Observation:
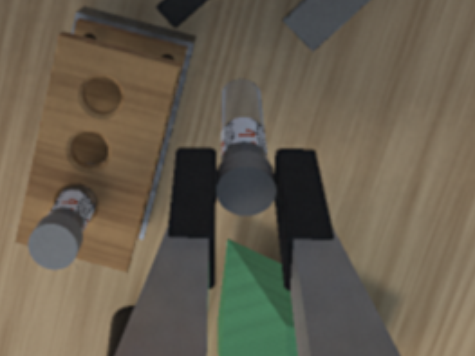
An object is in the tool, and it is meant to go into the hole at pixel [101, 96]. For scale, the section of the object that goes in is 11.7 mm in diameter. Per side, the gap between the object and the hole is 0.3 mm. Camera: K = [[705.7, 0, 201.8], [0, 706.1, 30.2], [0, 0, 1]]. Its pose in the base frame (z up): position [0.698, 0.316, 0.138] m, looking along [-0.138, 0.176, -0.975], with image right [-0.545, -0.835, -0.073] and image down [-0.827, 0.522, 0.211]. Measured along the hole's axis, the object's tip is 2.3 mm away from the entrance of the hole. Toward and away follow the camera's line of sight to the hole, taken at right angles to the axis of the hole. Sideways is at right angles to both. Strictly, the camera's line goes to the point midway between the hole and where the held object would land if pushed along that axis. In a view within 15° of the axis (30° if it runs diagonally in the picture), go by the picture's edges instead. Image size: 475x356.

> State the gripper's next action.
Swing the object's tail end 6.5° left and 9.5° toward the camera, pivoting on its tip. Shift the object 39 mm left and 17 mm away from the camera. Then push it straight in.
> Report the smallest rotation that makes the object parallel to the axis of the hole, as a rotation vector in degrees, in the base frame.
[4, 11, 0]
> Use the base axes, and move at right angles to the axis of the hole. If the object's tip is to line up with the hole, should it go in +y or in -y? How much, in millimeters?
37 mm +y
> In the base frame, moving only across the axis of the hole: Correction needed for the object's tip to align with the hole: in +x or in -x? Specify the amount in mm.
21 mm +x
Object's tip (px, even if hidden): (240, 94)
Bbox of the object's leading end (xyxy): [223, 79, 258, 110]
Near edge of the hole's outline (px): (107, 78)
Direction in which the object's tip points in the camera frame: [0.02, -0.40, 0.92]
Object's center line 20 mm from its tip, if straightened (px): (239, 117)
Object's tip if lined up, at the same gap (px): (99, 99)
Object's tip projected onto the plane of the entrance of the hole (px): (241, 92)
